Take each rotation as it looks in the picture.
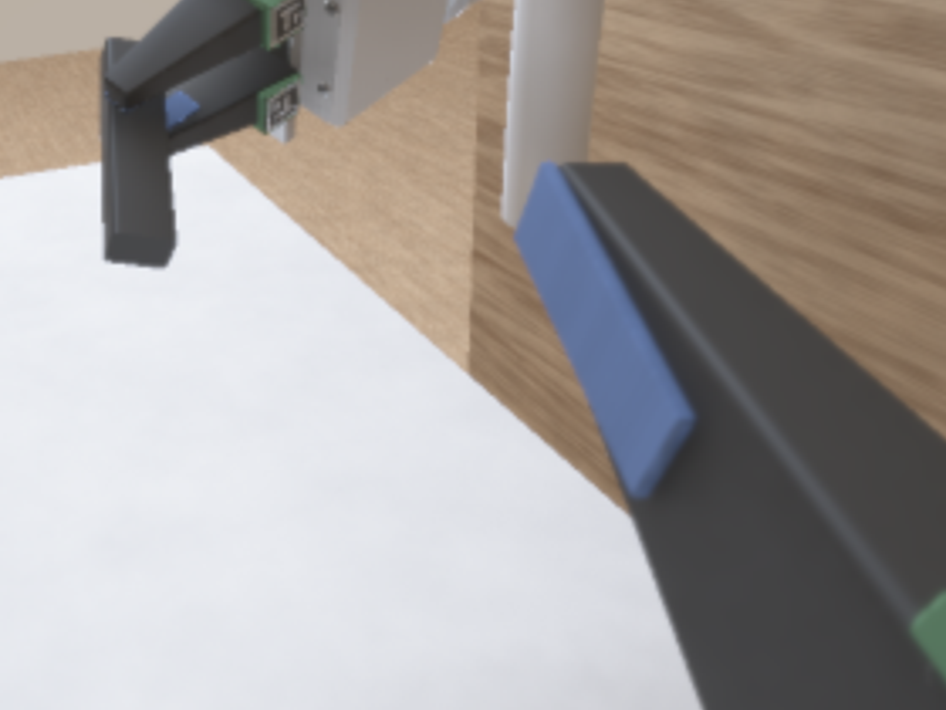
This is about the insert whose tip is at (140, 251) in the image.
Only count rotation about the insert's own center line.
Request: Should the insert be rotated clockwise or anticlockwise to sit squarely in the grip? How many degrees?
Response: anticlockwise, 18.0 degrees
